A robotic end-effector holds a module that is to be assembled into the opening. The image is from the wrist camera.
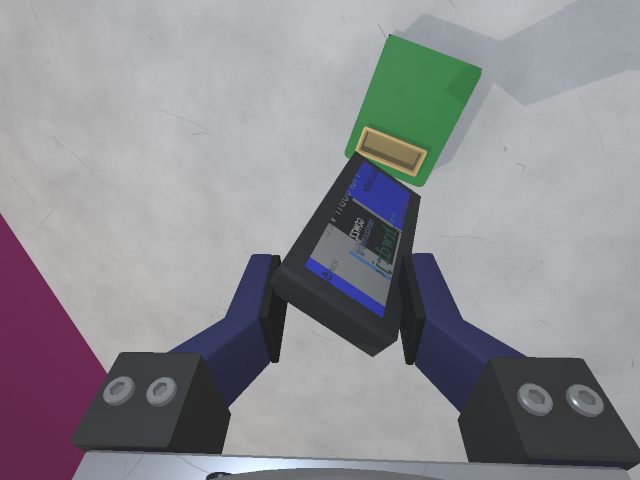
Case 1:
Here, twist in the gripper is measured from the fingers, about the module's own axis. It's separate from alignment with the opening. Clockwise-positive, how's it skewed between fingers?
+32°

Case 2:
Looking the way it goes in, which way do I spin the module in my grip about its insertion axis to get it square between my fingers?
Counterclockwise

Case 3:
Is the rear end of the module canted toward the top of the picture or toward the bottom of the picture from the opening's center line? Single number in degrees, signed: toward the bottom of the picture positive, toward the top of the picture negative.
+11

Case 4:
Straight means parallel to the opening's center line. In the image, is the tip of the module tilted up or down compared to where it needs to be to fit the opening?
up

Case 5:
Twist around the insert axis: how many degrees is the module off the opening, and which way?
13°, clockwise

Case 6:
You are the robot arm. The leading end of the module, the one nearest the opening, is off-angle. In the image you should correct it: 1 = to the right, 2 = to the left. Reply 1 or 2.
2

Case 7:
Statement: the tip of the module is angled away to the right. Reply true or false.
true

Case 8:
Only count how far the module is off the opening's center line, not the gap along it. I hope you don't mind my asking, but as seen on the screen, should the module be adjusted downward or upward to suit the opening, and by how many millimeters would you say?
Upward, 2.5 mm

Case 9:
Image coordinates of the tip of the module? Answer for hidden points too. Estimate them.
(381, 181)

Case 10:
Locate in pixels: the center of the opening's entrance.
(390, 151)

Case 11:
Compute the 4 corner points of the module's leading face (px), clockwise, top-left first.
(356, 153), (417, 195), (405, 208), (347, 167)

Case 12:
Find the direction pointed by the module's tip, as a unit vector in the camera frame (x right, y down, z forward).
[0.31, -0.56, 0.77]

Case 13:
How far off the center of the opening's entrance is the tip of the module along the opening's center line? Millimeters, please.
Unclear from nearly end-on: about 53 to 75 mm. A side view would settle it.

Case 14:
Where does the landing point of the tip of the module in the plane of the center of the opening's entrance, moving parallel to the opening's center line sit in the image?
(390, 156)
